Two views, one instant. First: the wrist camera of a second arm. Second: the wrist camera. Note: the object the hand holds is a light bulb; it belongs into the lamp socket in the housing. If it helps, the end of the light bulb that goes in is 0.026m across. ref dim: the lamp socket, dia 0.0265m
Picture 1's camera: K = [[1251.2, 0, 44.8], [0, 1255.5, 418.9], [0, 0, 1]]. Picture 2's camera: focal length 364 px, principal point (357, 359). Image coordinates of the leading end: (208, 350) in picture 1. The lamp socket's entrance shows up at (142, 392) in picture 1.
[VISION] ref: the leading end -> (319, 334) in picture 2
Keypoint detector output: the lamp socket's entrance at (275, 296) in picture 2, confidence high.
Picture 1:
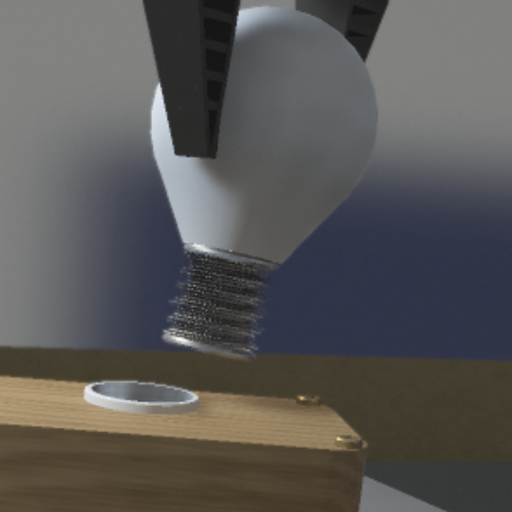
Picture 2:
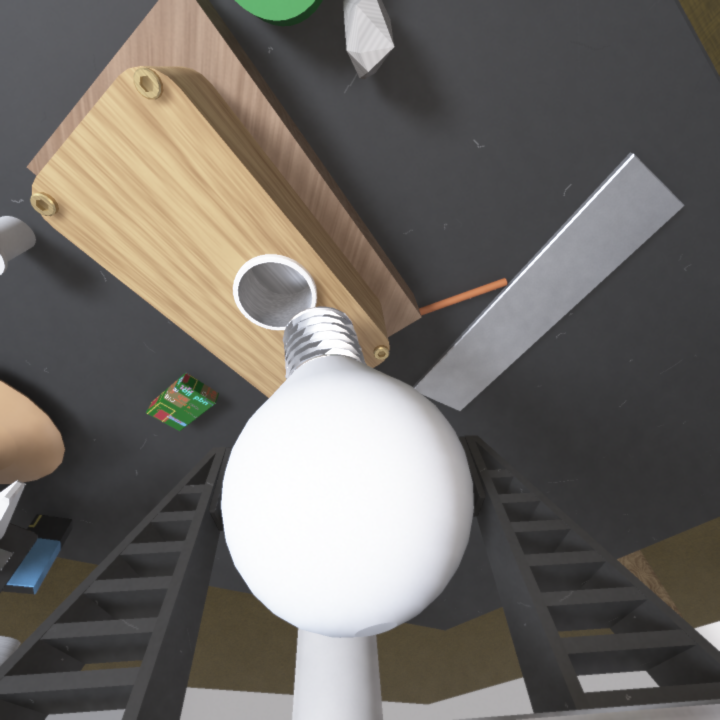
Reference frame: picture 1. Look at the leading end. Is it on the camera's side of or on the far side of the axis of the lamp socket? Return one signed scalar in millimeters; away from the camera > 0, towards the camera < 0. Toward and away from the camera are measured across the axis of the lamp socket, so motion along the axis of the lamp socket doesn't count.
8.6

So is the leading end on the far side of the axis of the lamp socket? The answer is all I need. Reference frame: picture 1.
Yes
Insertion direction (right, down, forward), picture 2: [-0.05, -0.62, 0.78]
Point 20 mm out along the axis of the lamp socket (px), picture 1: (149, 315)

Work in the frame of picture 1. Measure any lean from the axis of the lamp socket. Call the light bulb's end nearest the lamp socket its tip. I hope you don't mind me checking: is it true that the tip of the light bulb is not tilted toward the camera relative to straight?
No

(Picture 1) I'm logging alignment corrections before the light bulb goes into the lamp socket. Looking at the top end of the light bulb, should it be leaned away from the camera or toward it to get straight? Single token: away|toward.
toward

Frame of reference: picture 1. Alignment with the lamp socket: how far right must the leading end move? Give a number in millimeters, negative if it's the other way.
-16.1

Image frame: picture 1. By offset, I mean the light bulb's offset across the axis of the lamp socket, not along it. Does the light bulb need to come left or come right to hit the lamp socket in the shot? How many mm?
Left, 16.1 mm
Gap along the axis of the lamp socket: 11.1 mm
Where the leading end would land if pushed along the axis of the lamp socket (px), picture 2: (320, 318)
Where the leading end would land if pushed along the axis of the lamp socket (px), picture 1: (204, 392)
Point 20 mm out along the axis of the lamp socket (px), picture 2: (267, 327)

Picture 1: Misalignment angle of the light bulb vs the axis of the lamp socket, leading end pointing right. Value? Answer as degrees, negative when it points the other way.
-8

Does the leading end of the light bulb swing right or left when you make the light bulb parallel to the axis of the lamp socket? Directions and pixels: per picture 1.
Right
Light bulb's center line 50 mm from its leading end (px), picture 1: (254, 160)

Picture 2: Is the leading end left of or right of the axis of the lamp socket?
Right
